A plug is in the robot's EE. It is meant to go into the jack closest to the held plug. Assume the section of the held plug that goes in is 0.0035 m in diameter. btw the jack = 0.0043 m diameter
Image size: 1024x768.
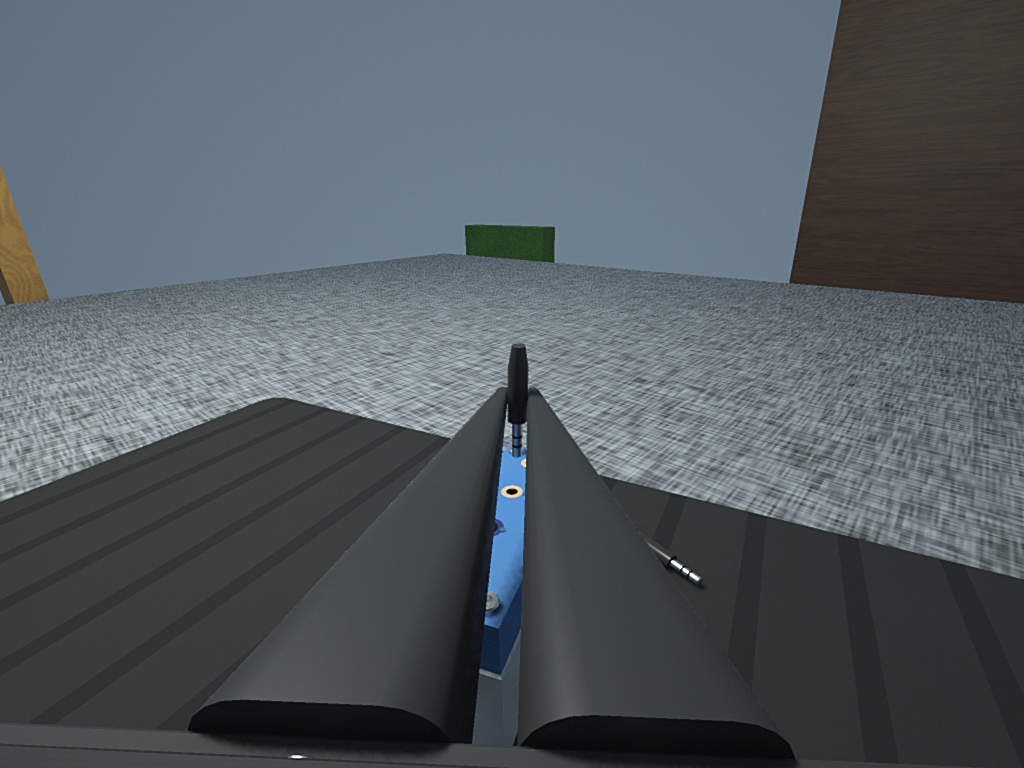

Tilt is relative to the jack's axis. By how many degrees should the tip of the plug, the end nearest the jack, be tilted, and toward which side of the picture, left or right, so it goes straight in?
2° to the right
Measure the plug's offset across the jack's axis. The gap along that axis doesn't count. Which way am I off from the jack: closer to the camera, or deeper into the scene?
Closer to the camera.
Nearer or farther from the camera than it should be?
nearer
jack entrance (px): [511, 491]
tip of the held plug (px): [516, 456]
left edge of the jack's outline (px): [506, 491]
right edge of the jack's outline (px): [517, 491]
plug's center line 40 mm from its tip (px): [518, 345]
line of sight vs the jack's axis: 57 degrees
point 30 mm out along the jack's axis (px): [510, 415]
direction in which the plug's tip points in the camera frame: [-0.01, 0.92, 0.40]
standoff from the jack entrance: 1.58 cm
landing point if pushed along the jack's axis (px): [517, 495]
